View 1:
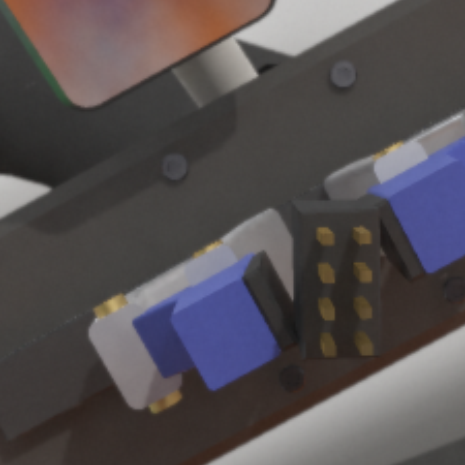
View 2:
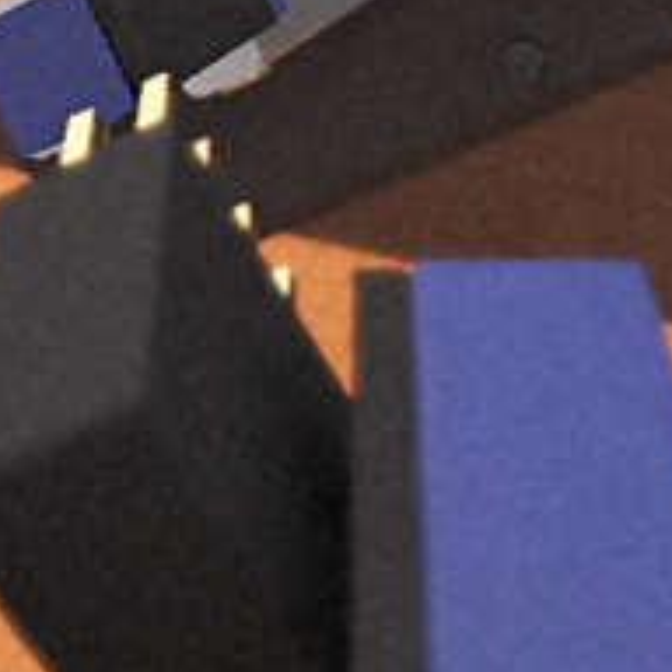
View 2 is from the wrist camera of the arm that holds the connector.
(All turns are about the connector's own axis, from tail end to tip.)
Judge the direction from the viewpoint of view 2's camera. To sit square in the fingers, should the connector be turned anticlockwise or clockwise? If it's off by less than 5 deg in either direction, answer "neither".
clockwise
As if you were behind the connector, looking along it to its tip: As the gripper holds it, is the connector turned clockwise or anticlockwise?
anticlockwise
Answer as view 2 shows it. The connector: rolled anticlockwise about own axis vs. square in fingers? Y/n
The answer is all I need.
yes
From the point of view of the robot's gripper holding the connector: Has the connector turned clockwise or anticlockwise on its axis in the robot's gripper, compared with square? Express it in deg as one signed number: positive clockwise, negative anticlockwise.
-27
